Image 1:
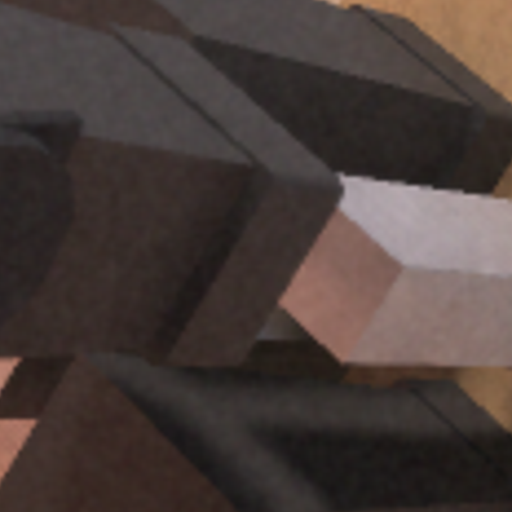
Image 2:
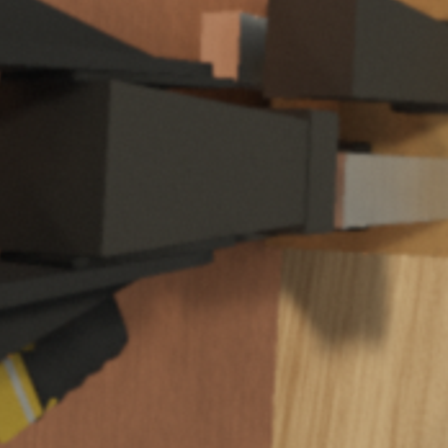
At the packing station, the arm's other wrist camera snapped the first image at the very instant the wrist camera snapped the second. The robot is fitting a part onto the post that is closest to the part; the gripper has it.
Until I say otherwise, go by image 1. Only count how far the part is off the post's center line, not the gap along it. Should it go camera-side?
Yes.
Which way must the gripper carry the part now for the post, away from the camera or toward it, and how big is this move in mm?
Toward the camera, 1.6 mm.
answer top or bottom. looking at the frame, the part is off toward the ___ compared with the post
top
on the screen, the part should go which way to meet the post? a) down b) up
a
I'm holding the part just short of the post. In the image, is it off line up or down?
up
